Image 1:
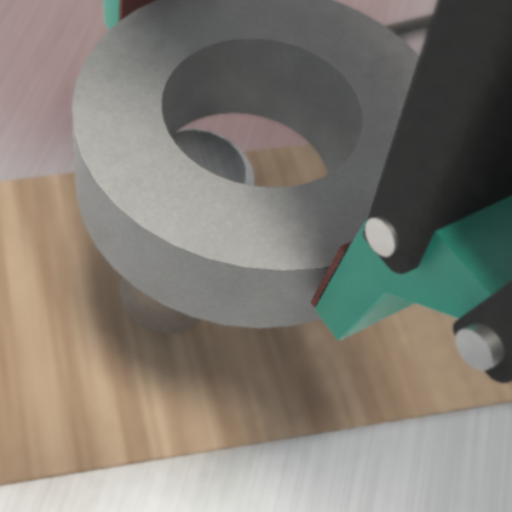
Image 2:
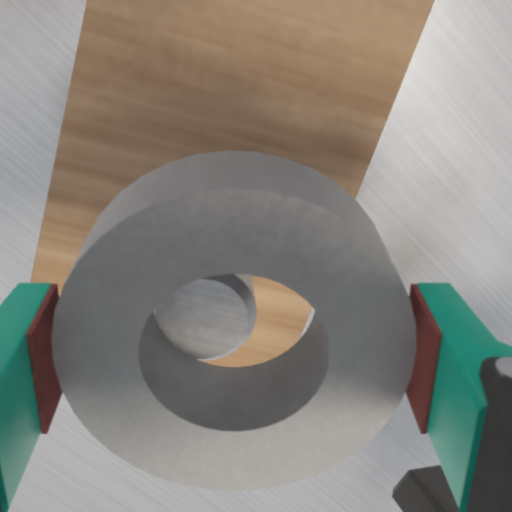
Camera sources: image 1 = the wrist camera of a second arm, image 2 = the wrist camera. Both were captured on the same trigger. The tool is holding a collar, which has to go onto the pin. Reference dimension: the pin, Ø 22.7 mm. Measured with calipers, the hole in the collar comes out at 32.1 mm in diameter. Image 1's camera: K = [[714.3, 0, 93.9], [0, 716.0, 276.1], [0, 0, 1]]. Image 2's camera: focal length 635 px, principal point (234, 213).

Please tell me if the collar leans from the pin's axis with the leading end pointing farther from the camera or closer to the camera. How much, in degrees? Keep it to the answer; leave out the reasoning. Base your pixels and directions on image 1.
2° closer
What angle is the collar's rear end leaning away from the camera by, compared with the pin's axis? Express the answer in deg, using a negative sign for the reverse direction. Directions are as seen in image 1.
2
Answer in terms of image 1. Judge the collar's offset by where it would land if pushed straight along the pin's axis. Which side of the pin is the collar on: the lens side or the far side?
the lens side
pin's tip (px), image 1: (196, 168)
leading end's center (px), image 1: (241, 178)
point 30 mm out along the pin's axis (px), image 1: (226, 47)
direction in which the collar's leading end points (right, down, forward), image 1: [0.01, 0.51, 0.86]
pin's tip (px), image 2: (201, 320)
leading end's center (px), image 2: (234, 299)
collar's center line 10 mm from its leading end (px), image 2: (234, 329)
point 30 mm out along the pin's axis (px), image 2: (201, 425)
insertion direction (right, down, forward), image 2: [-0.05, -0.39, 0.92]
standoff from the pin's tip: 1.7 mm
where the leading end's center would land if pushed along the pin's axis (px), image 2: (233, 295)
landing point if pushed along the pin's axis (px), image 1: (239, 184)
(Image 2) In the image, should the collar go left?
Yes
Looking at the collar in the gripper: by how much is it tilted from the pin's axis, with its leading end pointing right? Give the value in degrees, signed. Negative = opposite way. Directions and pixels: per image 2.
3
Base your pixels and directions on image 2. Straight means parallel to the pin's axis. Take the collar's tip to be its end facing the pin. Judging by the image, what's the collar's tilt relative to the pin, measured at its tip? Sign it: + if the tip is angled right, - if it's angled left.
3°
